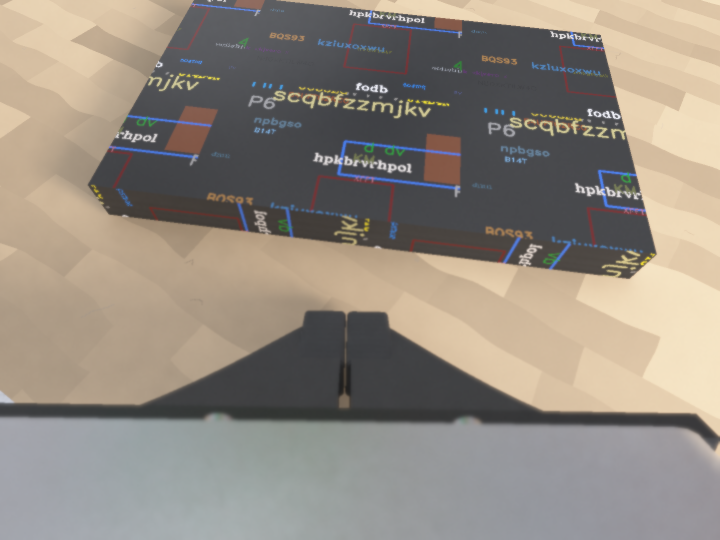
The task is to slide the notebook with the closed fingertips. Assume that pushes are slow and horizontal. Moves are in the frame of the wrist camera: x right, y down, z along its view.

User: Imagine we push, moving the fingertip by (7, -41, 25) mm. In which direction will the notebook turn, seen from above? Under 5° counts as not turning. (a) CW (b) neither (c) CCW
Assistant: b

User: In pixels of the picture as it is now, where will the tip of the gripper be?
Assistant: (371, 180)

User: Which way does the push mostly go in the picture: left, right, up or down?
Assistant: up

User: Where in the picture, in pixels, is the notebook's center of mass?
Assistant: (382, 114)
